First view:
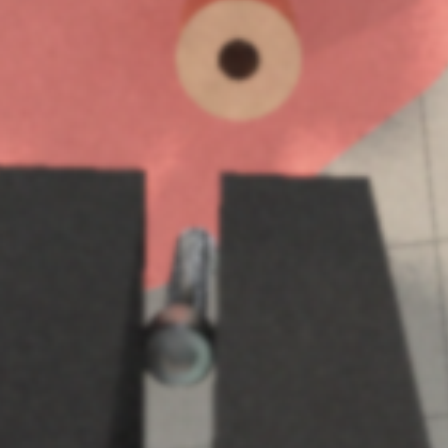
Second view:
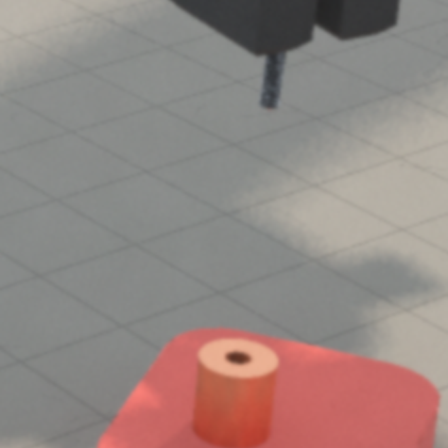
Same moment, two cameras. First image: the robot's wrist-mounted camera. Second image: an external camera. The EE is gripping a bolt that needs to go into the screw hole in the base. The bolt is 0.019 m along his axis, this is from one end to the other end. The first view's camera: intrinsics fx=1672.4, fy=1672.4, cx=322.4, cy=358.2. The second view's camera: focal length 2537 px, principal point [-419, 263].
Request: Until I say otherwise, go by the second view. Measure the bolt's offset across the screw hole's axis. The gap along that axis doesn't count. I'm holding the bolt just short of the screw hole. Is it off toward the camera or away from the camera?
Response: It's off away from the camera.
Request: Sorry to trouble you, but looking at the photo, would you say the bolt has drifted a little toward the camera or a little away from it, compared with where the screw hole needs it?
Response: away
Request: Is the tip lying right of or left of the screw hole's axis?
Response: Right
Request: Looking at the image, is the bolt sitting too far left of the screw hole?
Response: No
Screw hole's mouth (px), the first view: [238, 59]
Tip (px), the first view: [196, 244]
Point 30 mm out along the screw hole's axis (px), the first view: [240, 161]
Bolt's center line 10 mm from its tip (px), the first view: [187, 297]
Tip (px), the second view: [268, 106]
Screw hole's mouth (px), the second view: [238, 357]
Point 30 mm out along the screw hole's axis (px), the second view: [256, 180]
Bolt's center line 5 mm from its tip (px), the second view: [273, 74]
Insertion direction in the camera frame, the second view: [0.03, 0.89, 0.46]
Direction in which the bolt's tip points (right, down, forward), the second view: [-0.01, 0.89, 0.45]
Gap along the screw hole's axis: 40.0 mm
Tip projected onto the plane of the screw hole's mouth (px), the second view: [244, 344]
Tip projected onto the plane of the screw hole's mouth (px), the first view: [204, 91]
